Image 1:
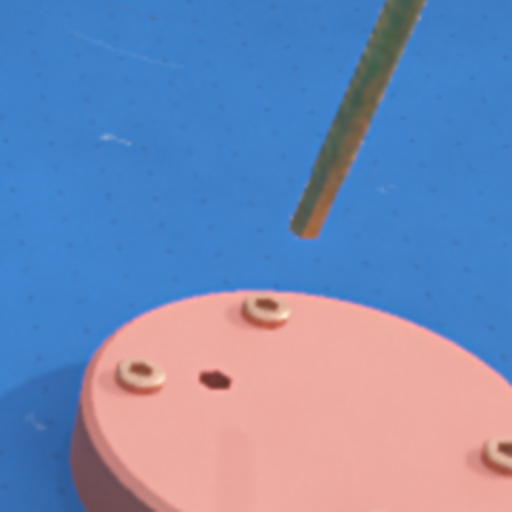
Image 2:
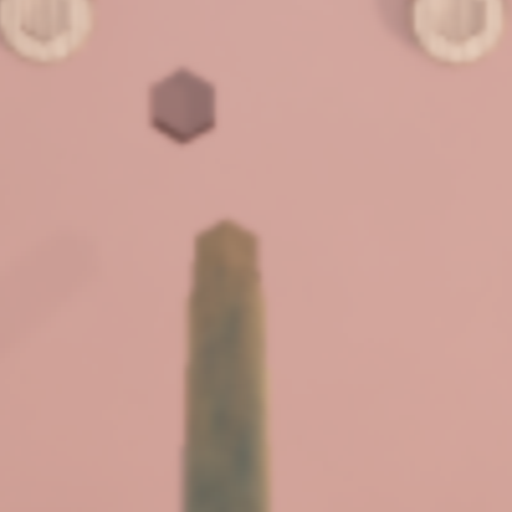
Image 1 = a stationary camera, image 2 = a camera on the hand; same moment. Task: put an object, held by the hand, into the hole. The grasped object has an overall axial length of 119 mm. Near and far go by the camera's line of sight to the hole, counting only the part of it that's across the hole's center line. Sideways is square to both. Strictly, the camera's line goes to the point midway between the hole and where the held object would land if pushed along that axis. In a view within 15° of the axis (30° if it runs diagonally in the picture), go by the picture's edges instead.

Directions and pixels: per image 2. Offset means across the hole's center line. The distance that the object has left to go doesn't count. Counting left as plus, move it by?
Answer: 4 mm
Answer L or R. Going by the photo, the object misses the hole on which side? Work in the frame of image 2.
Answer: R
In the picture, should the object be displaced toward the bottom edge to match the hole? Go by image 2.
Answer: No
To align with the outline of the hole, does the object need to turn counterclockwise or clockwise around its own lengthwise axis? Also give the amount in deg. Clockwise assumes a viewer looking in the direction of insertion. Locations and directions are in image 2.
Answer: 0 deg
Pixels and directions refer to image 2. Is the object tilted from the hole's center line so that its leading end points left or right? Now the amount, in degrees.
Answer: left, 1 deg
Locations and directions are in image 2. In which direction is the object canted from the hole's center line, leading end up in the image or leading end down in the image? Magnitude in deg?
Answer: up, 9 deg
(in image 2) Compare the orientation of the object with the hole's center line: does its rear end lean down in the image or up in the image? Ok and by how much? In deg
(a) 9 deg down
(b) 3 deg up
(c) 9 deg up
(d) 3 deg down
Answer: a
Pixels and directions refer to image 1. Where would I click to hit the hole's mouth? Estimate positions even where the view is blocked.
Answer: (215, 380)
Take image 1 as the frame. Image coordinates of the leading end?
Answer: (302, 230)
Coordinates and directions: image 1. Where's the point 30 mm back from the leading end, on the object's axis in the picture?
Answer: (381, 55)
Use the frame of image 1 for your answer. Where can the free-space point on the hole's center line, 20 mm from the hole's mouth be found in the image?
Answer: (241, 267)
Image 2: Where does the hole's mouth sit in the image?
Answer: (183, 106)
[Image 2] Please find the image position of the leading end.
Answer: (226, 253)
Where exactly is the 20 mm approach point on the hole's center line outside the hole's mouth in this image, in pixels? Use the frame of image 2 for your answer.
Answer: (172, 141)
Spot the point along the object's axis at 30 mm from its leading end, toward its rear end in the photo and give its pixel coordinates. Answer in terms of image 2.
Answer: (226, 421)
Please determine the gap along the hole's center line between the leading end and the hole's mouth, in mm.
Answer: 28 mm
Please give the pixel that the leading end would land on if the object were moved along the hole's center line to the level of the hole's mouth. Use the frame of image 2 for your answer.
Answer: (234, 192)
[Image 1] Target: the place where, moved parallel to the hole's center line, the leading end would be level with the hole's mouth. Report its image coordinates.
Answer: (263, 391)
